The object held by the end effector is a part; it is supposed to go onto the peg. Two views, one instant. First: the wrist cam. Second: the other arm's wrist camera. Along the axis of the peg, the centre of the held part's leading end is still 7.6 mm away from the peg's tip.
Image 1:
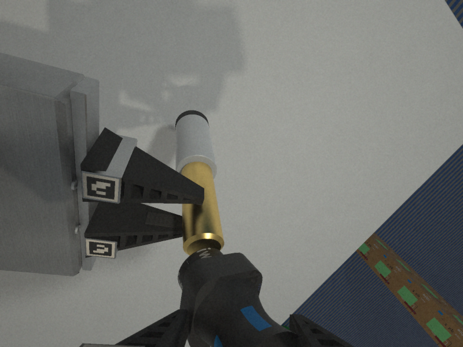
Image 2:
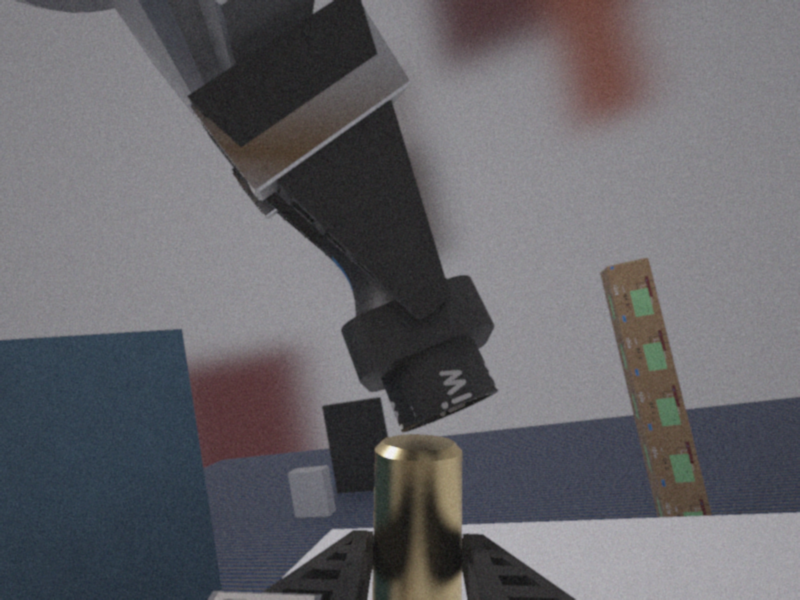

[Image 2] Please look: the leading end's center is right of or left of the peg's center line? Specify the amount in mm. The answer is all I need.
8.2 mm right

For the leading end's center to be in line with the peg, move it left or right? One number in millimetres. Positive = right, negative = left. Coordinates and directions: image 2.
-8.2

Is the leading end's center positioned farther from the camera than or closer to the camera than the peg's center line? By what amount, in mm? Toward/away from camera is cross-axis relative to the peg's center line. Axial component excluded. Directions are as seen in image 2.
0.8 mm farther

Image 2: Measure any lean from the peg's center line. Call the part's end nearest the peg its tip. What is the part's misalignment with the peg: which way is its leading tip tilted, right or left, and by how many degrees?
Right, 24 degrees

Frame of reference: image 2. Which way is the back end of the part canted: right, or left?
It's canted left.

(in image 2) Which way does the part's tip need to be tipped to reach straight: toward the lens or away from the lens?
Away from the lens, by 13°.
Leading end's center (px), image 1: x=202, y=270
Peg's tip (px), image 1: x=204, y=249
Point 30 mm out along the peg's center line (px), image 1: x=209, y=305
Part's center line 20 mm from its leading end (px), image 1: x=218, y=295
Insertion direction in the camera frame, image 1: [-0.16, -0.64, 0.75]
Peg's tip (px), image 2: x=418, y=441
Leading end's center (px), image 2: x=450, y=412
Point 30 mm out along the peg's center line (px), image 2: x=419, y=326
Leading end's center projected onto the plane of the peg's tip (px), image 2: x=450, y=442
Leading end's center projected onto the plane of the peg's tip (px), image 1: x=201, y=257
